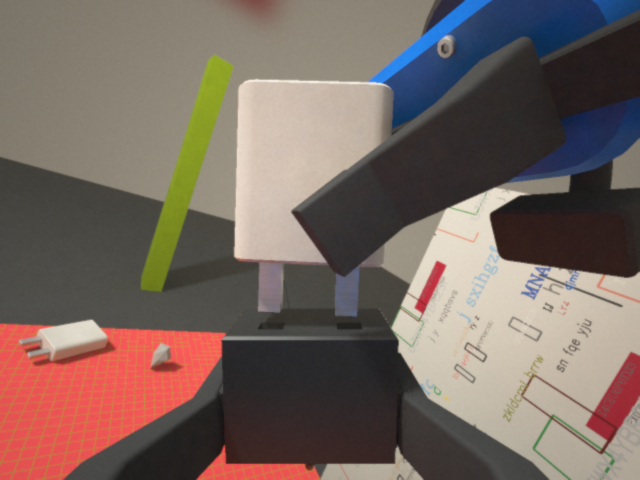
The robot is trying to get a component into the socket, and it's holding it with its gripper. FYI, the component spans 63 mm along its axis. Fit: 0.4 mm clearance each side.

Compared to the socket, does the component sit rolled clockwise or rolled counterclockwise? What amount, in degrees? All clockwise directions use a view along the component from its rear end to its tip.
Clockwise, 2°
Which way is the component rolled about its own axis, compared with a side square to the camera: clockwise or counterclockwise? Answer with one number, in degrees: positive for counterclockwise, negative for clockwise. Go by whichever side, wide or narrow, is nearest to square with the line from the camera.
-4
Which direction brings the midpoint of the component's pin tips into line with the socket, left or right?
Right
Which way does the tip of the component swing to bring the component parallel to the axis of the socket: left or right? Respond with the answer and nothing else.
Right
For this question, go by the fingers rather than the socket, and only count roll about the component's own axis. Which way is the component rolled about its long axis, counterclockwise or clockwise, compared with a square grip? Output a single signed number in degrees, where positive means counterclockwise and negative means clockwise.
-24
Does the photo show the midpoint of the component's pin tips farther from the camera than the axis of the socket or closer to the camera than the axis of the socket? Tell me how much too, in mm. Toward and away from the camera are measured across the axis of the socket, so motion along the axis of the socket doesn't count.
Farther, 2.8 mm
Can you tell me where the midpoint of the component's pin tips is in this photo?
x=307, y=313
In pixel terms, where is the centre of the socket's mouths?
x=310, y=325
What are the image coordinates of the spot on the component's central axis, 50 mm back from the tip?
x=314, y=139
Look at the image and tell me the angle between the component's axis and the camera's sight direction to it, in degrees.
72°
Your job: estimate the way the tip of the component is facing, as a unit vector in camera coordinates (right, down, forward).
[-0.04, 1.00, 0.05]
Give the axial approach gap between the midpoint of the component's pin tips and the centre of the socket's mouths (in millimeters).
2.6 mm
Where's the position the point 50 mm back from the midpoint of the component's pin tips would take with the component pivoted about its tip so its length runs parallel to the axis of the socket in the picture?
x=306, y=137
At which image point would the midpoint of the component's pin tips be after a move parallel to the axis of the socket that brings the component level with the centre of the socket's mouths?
x=307, y=322
